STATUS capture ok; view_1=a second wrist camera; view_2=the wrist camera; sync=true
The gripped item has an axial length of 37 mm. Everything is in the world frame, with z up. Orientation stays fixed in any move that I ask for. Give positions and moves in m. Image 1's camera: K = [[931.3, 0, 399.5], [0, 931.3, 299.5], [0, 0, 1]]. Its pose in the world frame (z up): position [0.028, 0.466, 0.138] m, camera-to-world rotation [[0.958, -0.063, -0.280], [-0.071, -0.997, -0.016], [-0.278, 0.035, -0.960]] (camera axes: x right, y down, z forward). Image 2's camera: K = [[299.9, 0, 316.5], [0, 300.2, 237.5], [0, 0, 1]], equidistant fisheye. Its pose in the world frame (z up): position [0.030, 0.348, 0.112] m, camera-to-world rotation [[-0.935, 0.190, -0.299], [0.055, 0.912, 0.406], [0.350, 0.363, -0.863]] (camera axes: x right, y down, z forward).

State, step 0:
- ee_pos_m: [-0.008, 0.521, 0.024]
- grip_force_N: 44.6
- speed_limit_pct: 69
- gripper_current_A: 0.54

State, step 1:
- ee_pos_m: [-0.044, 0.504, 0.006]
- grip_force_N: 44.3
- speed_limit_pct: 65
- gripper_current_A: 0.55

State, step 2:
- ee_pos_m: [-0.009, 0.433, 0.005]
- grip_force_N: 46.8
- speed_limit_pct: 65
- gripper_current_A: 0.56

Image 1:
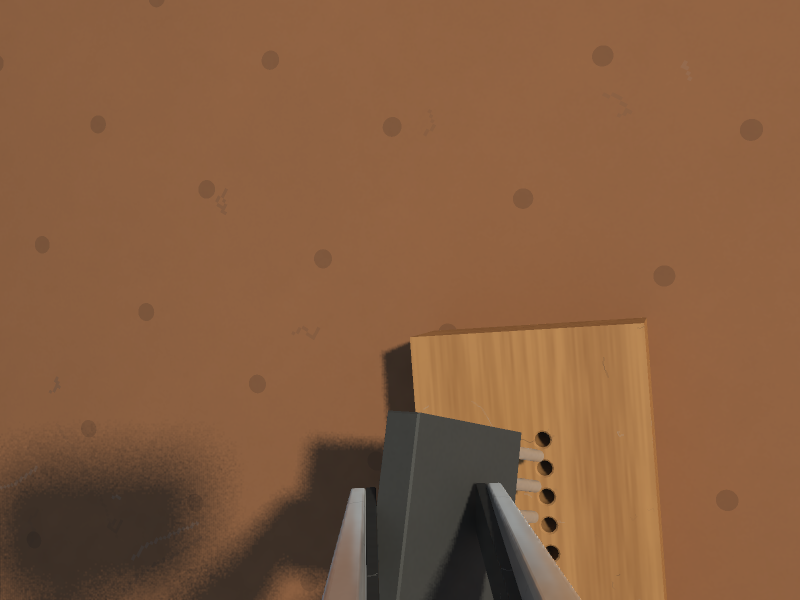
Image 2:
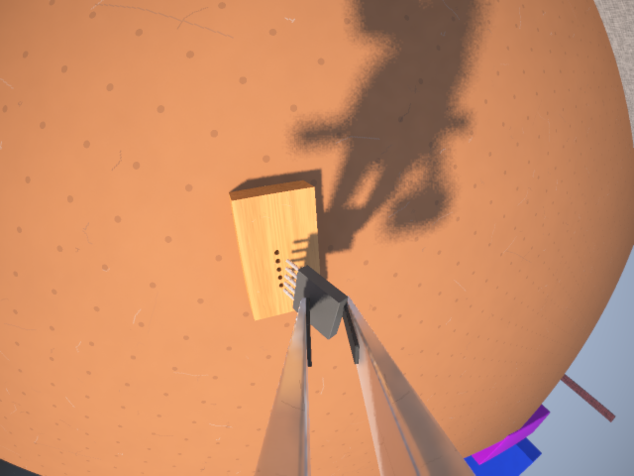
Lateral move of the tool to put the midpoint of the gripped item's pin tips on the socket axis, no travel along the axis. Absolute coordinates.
[-0.008, 0.434, 0.005]

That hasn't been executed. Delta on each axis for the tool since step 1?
[0.035, -0.071, -0.001]
